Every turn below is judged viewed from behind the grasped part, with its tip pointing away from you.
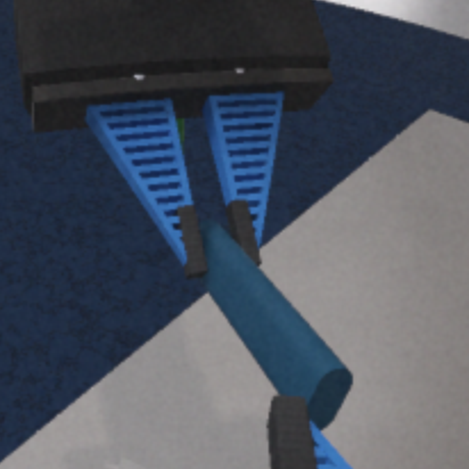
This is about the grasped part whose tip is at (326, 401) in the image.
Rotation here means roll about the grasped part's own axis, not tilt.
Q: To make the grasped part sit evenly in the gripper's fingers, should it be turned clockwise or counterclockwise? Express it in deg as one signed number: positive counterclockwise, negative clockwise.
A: -20.6
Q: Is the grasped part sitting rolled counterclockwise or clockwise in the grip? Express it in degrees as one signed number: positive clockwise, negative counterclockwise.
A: -20.6
